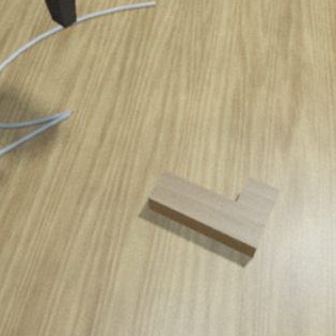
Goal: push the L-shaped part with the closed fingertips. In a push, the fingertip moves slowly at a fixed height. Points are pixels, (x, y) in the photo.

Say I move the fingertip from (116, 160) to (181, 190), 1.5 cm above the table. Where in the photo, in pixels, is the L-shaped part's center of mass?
(218, 210)

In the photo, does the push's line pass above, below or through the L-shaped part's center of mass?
Through it

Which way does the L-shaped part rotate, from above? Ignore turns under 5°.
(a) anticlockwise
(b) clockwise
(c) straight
c
